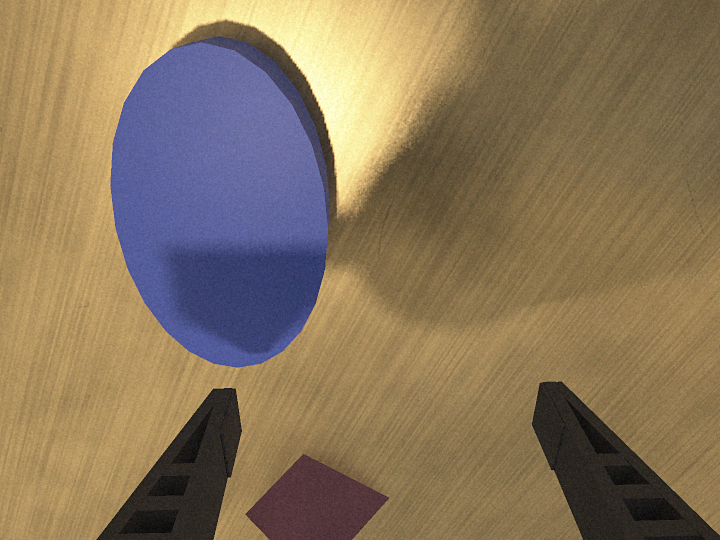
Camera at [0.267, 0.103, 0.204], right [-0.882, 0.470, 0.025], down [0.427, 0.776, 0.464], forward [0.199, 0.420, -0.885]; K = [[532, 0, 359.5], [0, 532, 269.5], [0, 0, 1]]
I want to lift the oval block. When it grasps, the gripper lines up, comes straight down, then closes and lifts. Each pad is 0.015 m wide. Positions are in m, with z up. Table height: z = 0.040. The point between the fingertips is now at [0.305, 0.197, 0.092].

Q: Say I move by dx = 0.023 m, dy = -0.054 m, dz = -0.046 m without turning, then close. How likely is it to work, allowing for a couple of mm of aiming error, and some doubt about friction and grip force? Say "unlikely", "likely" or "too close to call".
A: likely

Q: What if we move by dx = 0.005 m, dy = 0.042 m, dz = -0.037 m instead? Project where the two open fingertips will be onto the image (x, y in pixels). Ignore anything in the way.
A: [310, 420] and [528, 415]

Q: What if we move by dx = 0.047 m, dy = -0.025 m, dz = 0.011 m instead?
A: [23, 443] and [344, 436]

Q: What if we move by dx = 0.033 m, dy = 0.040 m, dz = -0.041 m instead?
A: [245, 437] and [456, 432]

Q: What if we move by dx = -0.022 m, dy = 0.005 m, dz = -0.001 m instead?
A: [317, 390] and [616, 384]

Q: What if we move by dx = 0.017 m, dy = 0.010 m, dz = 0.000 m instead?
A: [208, 455] and [491, 448]

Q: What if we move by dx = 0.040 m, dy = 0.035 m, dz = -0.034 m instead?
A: [219, 447] and [437, 443]

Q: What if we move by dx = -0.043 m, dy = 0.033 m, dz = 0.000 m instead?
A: [432, 429] and [716, 423]

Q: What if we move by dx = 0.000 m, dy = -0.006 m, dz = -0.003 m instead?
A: [227, 386] and [524, 380]
